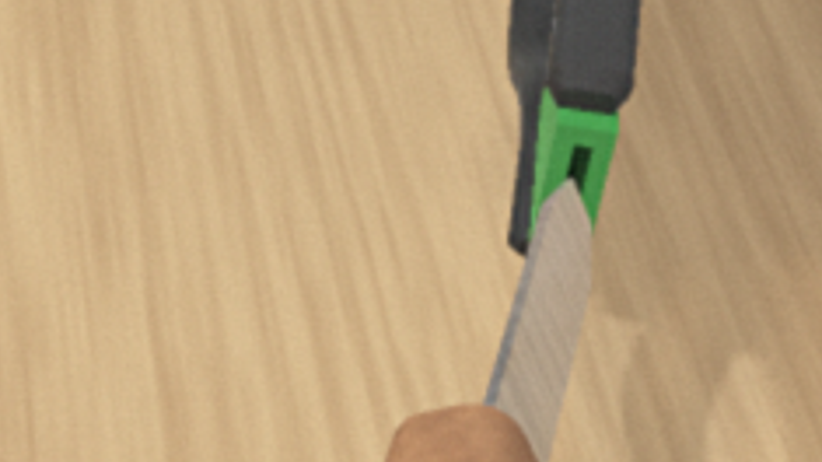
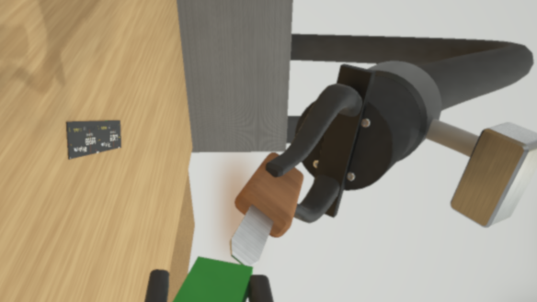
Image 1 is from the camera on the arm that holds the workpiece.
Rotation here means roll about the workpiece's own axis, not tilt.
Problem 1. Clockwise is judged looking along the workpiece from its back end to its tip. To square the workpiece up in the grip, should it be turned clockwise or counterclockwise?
clockwise
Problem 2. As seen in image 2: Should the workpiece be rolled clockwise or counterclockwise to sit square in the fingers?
counterclockwise
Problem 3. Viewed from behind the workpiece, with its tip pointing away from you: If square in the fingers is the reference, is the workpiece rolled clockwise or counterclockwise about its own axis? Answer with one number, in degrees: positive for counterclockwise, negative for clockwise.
28
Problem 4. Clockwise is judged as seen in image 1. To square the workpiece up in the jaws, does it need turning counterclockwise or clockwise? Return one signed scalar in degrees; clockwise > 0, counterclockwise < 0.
28
